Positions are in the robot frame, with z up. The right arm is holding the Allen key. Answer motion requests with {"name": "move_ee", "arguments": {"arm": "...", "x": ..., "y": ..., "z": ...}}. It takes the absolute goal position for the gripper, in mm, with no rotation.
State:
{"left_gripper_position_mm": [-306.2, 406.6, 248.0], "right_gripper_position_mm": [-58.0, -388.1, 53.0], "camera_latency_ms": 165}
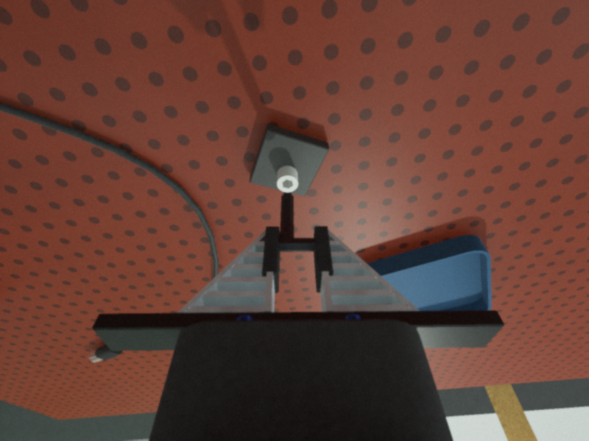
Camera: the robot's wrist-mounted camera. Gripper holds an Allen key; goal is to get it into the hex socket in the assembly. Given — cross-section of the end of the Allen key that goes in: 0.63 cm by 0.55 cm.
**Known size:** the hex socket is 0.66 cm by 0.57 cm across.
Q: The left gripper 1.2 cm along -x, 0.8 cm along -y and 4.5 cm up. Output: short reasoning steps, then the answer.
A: Now at [-306.2, 406.6, 248.0]
Move by [-12.0, -8.0, 45.0]
x: -306.2 - 12.0 = -318.2
y: 406.6 - 8.0 = 398.6
z: 248.0 + 45.0 = 293.0
Answer: {"name": "move_ee", "arguments": {"arm": "left", "x": -318.2, "y": 398.6, "z": 293.0}}
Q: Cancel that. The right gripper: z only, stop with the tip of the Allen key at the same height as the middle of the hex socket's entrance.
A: {"name": "move_ee", "arguments": {"arm": "right", "x": -58.0, "y": -388.1, "z": 44.0}}
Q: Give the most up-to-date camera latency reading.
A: 165 ms
